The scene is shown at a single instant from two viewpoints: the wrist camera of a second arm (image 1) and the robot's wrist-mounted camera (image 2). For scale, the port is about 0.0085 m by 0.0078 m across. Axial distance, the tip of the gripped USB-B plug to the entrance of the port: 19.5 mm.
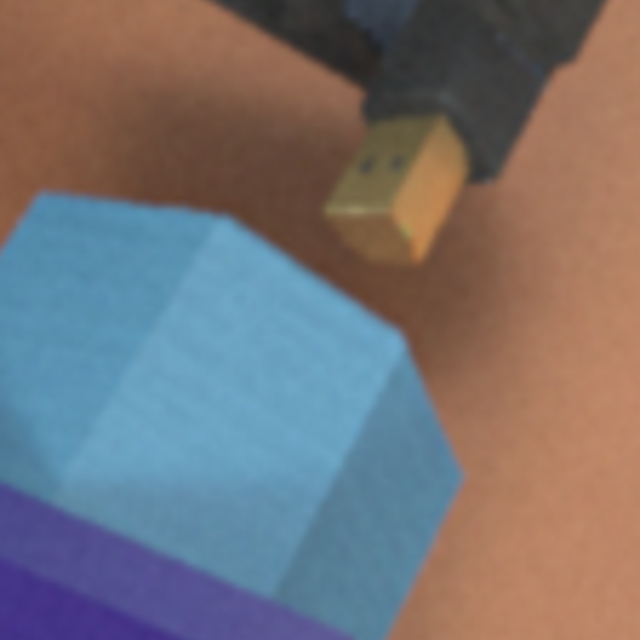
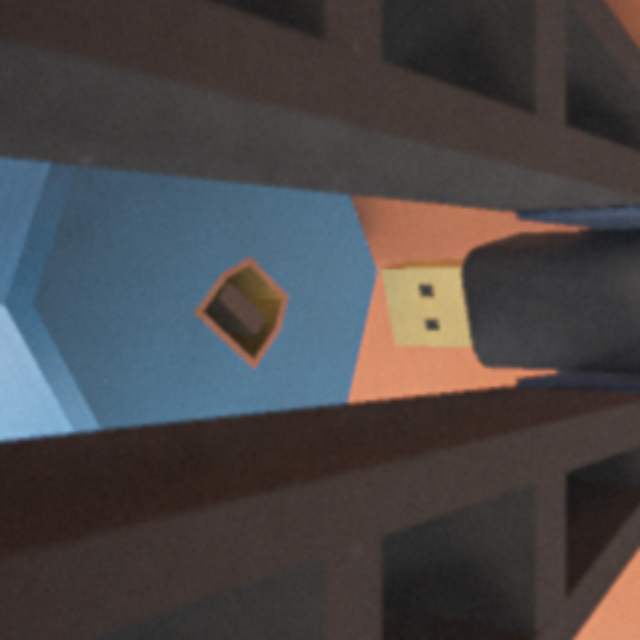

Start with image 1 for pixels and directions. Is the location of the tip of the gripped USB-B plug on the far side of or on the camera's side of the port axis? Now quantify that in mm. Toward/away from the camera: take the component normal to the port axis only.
Far side, 3.0 mm
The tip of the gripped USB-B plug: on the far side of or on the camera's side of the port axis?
Far side
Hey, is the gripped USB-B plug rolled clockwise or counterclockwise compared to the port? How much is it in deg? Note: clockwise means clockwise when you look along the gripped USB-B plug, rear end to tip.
Clockwise, 36 degrees
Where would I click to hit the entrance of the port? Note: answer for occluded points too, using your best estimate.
[257, 367]
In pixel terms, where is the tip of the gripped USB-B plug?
[375, 237]
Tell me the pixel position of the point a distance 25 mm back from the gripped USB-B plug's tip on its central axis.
[480, 48]
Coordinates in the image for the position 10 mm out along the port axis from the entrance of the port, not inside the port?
[306, 281]
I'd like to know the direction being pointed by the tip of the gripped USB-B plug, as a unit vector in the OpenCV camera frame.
[-0.40, 0.75, -0.52]
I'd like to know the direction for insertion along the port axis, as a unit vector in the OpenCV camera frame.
[-0.40, 0.75, -0.52]
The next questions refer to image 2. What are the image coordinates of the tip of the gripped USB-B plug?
[410, 298]
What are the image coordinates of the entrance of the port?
[247, 308]
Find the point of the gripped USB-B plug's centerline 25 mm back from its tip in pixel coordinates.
[614, 298]
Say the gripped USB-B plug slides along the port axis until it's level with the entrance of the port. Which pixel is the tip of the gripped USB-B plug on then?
[280, 298]
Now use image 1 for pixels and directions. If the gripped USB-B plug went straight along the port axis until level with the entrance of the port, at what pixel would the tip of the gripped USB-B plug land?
[284, 402]
